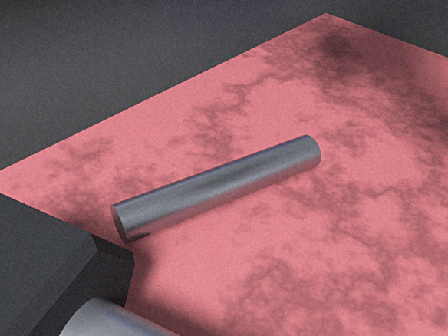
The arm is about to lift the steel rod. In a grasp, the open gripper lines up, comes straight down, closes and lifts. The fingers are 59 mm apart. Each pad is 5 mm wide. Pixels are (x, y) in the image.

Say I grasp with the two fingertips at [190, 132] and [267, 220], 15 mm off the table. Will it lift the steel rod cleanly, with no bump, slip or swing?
No
